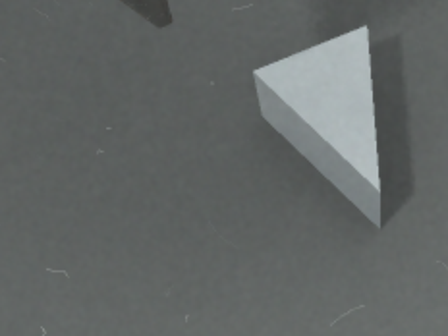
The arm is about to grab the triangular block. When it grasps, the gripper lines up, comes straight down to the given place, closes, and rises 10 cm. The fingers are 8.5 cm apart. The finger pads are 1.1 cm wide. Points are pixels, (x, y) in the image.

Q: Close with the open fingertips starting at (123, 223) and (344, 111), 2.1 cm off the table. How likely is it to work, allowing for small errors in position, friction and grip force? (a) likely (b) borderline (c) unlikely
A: c
